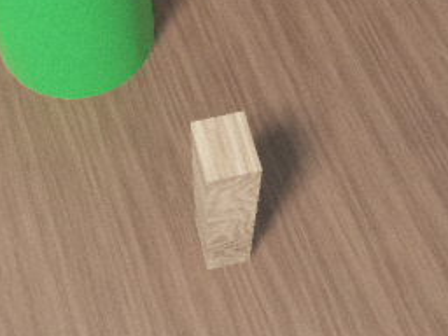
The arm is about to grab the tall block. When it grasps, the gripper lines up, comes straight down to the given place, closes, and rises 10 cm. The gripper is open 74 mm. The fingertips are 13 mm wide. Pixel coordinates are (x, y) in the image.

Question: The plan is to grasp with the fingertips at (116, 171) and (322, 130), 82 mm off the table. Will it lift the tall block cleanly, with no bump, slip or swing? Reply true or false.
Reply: true
